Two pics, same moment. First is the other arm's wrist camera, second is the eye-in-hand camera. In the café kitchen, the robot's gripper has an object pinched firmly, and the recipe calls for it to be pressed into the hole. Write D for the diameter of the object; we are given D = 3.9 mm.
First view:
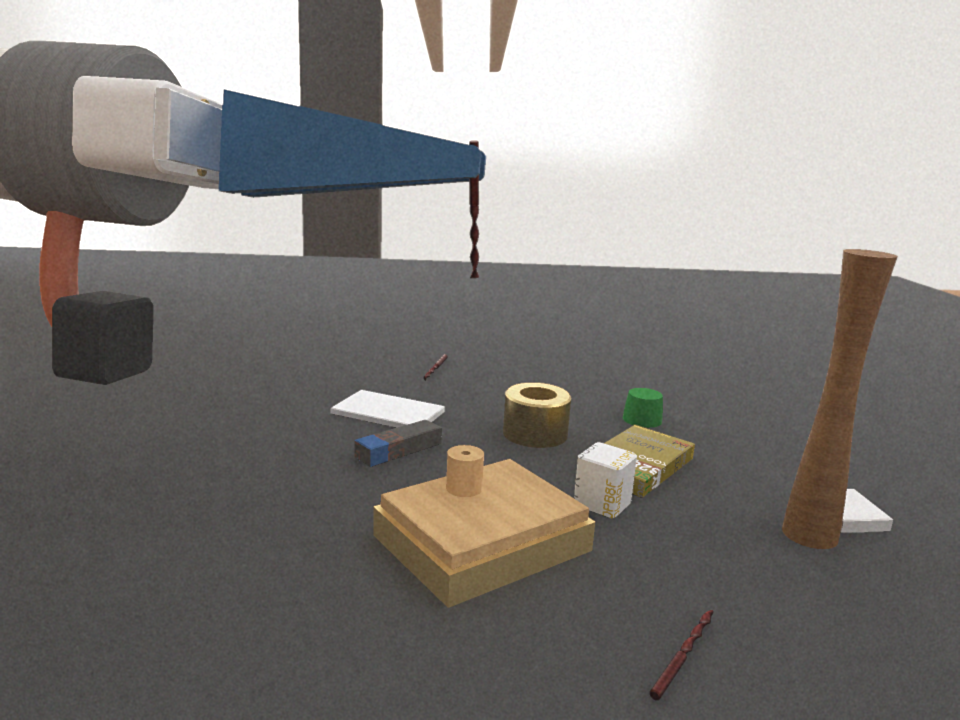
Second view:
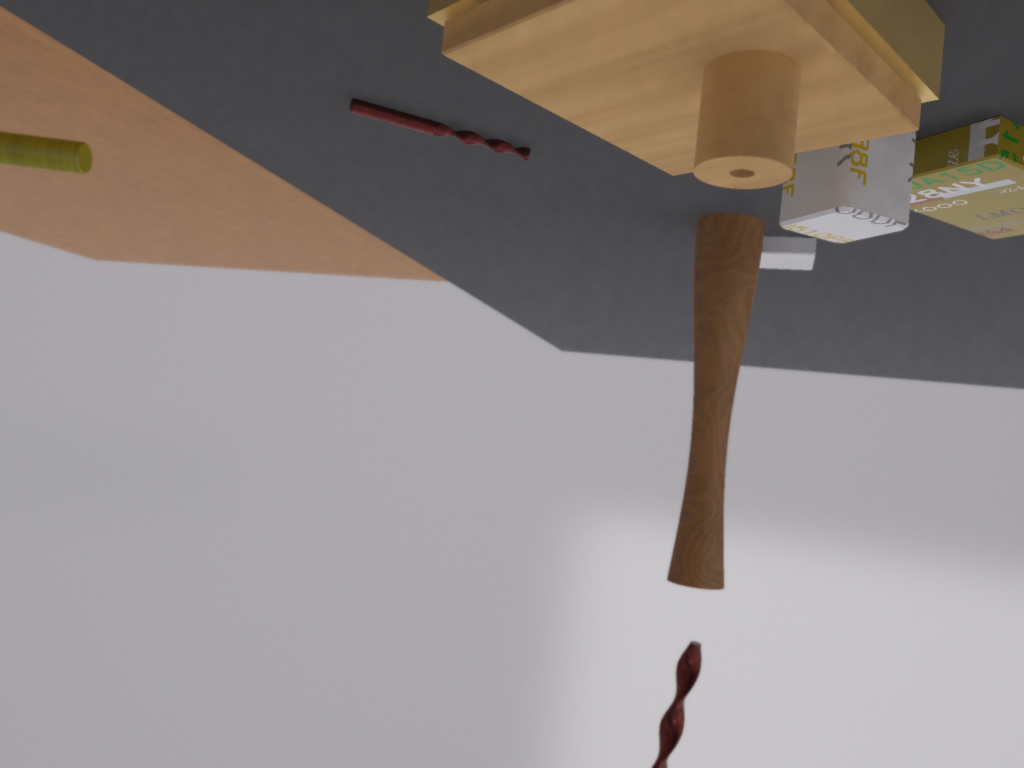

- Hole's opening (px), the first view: (465, 452)
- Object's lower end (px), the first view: (474, 277)
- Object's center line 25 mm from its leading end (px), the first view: (474, 218)
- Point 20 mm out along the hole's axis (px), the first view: (467, 411)
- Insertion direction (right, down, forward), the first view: [-0.05, 0.95, 0.31]
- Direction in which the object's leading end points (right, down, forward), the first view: [0.00, 0.88, 0.48]
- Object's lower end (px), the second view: (695, 643)
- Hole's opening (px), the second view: (742, 173)
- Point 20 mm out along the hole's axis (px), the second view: (730, 289)
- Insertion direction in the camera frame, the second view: [0.11, -0.99, 0.05]
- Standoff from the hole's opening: 7.90 cm
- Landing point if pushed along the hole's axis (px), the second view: (741, 173)
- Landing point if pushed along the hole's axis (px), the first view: (466, 453)
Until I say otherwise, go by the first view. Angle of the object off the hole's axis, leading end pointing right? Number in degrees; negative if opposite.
2.8
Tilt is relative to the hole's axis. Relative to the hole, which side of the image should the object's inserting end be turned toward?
Left
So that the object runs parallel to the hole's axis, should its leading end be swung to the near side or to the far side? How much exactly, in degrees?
10.6 degrees to the near side
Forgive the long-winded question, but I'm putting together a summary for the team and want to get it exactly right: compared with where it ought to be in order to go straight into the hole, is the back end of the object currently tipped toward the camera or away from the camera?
Toward
